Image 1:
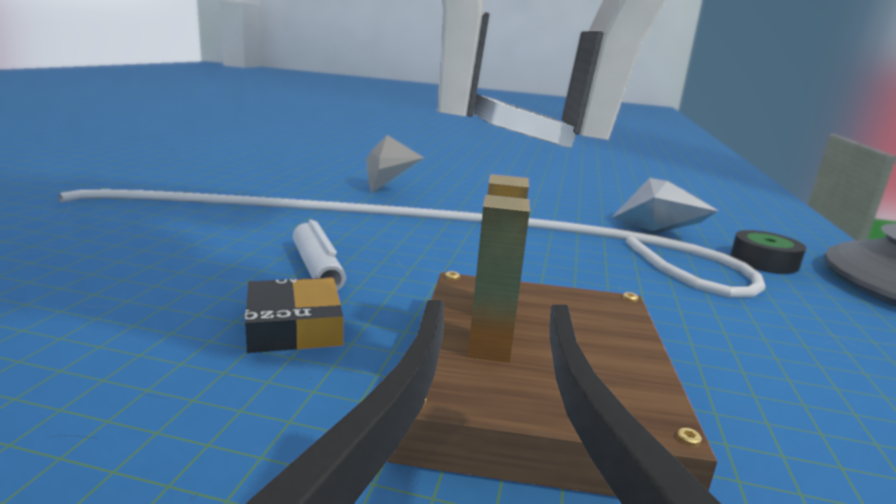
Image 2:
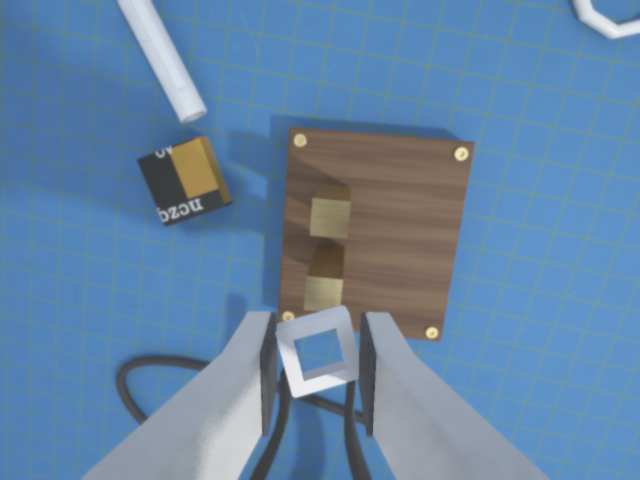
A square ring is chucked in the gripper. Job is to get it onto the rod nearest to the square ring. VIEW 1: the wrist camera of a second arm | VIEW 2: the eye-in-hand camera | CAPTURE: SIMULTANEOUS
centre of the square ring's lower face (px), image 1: (518, 129)
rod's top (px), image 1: (506, 202)
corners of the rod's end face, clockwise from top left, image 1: (485, 194), (529, 199), (529, 211), (483, 206)
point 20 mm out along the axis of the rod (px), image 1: (515, 129)
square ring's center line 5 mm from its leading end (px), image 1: (524, 110)
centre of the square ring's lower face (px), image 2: (318, 346)
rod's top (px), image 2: (323, 295)
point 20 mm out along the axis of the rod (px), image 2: (318, 320)
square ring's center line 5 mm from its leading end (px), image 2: (320, 354)
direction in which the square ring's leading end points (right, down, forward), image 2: [-0.14, -0.17, 0.98]
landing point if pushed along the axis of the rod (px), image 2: (323, 316)
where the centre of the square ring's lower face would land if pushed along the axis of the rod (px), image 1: (508, 211)

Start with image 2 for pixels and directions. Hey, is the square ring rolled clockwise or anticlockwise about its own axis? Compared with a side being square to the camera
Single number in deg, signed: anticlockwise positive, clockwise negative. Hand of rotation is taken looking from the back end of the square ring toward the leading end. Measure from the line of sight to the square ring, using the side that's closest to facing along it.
-3.2

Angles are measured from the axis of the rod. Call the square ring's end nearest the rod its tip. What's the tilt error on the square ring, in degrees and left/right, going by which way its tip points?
11.9° left

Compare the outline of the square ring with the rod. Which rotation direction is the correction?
Clockwise

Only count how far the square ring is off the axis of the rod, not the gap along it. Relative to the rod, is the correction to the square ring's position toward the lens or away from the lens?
Toward the lens

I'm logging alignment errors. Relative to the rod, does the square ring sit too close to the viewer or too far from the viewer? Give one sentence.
It sits too far from the viewer.

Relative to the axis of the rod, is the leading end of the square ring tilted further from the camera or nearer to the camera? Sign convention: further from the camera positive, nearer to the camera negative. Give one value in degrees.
5.7

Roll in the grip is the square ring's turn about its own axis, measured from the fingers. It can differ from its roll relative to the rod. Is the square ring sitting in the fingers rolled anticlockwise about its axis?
yes
